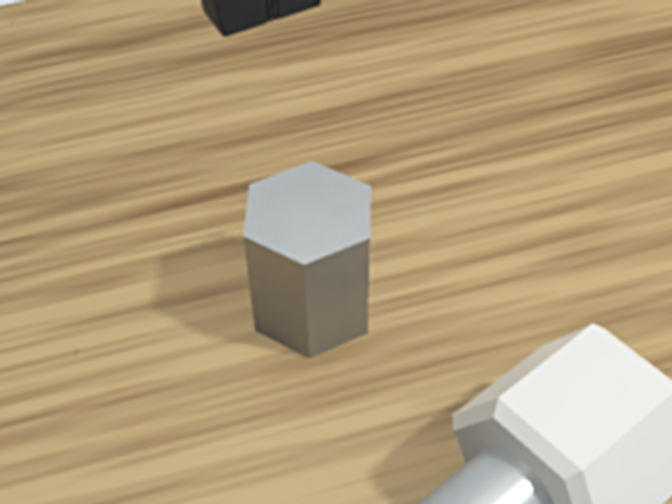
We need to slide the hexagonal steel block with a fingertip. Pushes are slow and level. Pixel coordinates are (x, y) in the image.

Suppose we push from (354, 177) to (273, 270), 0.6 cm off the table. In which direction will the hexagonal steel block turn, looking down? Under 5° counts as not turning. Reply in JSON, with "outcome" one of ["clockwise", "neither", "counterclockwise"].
{"outcome": "counterclockwise"}
